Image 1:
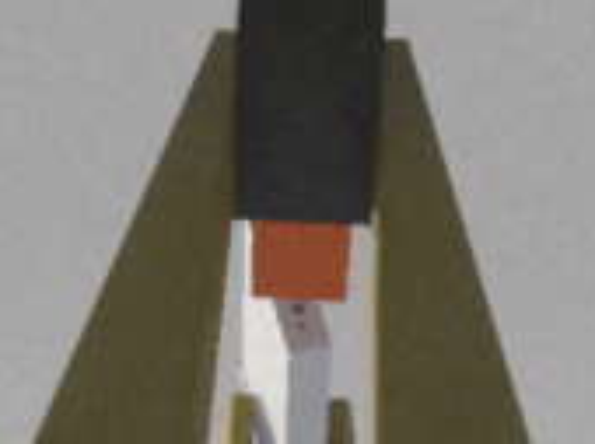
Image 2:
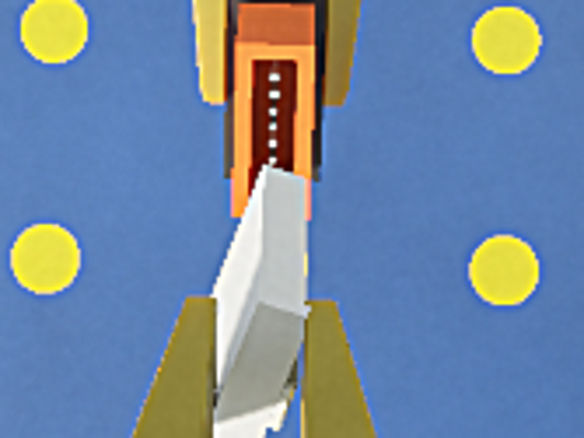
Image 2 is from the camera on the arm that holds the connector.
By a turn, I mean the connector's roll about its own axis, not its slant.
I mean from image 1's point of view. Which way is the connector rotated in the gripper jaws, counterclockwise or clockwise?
counterclockwise
